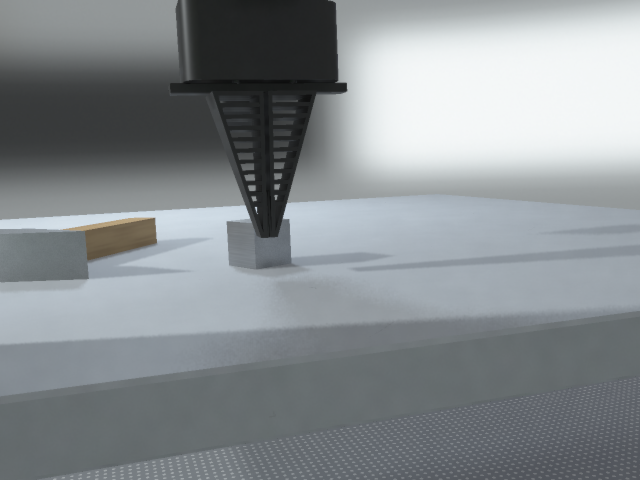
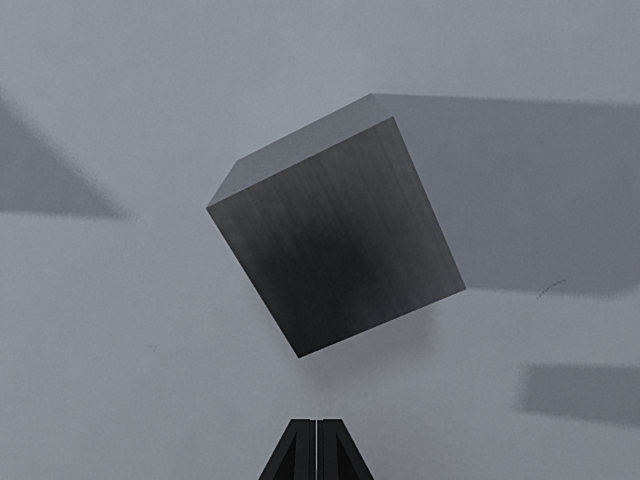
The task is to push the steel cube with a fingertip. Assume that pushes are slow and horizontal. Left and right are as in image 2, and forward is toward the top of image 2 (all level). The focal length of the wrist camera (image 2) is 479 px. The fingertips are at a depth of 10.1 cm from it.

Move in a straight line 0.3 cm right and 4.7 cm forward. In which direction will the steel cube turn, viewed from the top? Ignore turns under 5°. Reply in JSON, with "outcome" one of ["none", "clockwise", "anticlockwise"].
{"outcome": "clockwise"}

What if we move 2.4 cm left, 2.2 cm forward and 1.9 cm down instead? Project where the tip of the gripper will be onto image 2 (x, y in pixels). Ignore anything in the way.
(209, 307)

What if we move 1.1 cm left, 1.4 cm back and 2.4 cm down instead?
(277, 417)

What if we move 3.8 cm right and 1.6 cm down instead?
(475, 393)

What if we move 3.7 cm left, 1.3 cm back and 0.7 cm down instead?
(157, 464)
